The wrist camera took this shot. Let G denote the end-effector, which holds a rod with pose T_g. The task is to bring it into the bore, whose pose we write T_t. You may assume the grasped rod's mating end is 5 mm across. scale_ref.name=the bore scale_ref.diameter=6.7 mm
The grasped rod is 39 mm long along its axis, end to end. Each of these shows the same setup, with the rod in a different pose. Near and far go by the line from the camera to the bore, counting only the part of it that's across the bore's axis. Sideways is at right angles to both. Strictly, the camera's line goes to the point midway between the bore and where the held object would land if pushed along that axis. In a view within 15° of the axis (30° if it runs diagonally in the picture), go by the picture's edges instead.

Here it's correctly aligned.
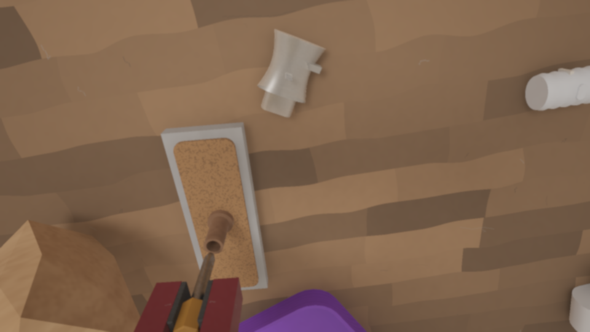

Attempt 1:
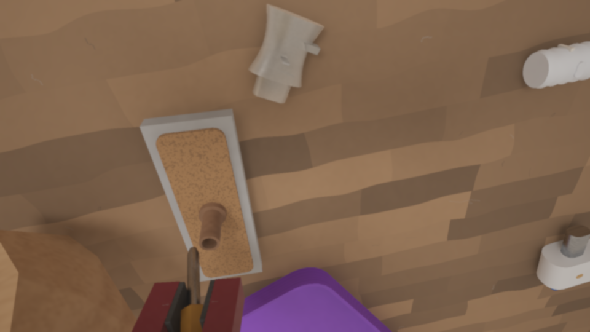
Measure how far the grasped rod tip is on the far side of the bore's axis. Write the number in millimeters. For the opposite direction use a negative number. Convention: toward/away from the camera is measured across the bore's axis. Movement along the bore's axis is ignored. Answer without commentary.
+2.7
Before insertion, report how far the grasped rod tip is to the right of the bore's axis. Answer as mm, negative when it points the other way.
-6.6
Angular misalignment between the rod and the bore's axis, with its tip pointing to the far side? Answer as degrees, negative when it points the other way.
-6
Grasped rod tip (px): (193, 248)

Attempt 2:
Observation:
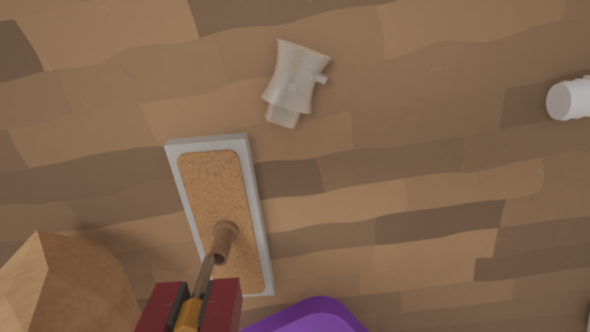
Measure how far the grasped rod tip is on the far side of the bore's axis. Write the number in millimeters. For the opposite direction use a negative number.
-3.5
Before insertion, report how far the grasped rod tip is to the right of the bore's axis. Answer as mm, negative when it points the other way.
-3.5
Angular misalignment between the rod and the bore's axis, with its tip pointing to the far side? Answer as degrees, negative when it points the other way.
+3
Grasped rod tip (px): (210, 255)

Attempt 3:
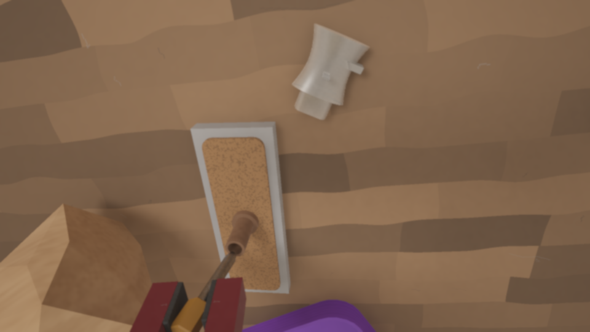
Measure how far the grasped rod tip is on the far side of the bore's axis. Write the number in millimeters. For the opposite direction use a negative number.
+1.3
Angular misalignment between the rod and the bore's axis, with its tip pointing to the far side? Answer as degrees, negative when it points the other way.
-5
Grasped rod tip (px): (233, 254)

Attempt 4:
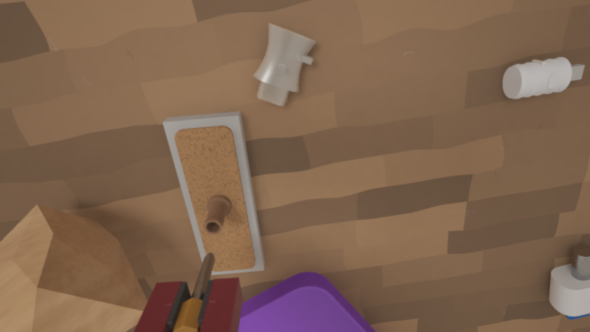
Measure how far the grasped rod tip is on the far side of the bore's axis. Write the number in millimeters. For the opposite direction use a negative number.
+0.8
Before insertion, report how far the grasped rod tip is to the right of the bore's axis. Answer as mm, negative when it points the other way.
+2.6
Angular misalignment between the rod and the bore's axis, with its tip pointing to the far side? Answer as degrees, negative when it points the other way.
0
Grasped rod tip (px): (210, 255)

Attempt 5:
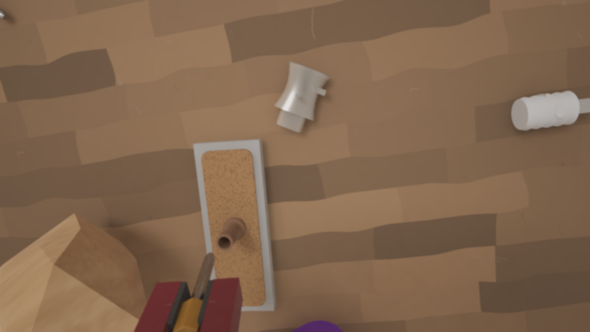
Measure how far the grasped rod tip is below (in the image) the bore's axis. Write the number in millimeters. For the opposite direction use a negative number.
-2.3
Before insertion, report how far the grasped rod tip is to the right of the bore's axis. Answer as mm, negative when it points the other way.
-0.4
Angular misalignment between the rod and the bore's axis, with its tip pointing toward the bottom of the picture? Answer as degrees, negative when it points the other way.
-16
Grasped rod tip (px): (210, 255)

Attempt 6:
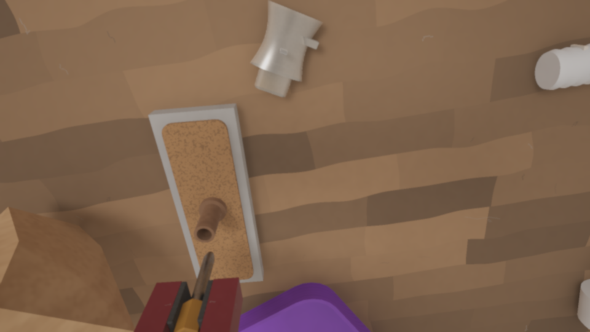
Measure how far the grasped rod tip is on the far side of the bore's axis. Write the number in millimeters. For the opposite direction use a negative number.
+8.3
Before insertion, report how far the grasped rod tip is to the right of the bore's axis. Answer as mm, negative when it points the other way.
+5.2
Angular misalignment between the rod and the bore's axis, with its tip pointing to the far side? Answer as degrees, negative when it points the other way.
-2
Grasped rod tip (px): (210, 253)

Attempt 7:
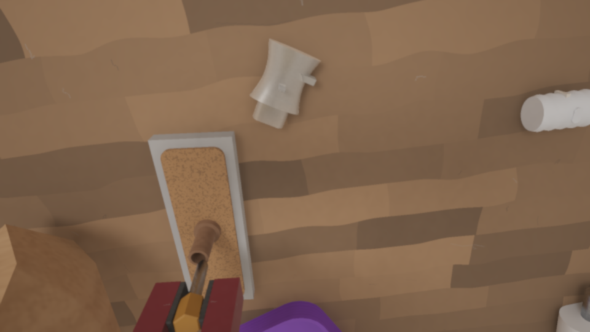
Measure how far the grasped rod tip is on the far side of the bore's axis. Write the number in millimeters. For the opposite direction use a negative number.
+1.3
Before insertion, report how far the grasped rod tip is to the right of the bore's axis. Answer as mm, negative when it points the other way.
+2.8
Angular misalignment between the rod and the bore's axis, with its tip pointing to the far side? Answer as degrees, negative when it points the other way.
+13
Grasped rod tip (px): (203, 262)
